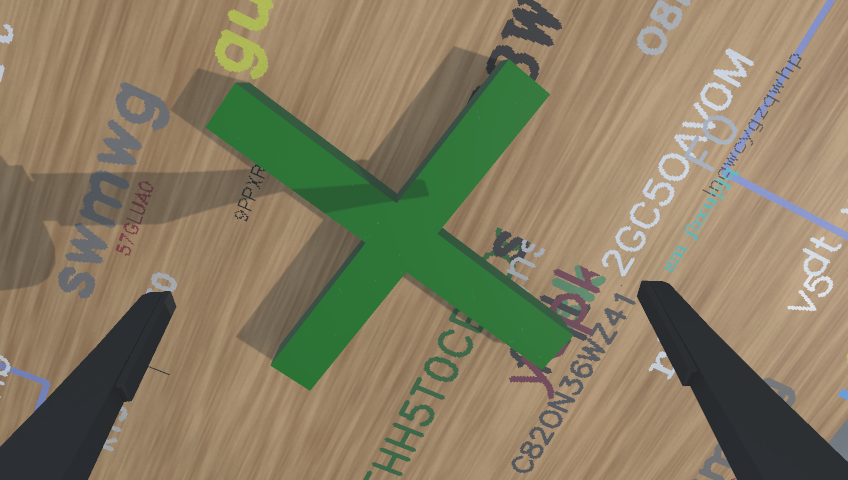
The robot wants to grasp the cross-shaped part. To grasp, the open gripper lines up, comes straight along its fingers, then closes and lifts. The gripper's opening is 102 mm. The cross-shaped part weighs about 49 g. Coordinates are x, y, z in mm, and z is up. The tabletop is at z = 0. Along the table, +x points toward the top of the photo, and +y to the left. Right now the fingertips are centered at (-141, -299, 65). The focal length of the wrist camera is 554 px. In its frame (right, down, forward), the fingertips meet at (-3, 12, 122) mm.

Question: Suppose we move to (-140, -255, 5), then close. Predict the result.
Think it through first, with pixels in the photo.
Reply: Open fingertips: (109, 226) and (430, 220)
Their height above the table: 5 mm
Way in: a finger hits the cross-shaped part at (433, 244).
Answer: A finger hits the cross-shaped part on the way in.
